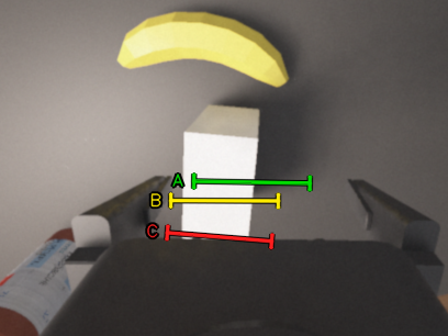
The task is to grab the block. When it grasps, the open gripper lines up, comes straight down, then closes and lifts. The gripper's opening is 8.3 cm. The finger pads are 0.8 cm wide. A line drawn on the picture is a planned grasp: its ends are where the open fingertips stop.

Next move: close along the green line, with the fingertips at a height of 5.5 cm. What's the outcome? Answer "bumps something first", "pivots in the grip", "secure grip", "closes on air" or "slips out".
bumps something first
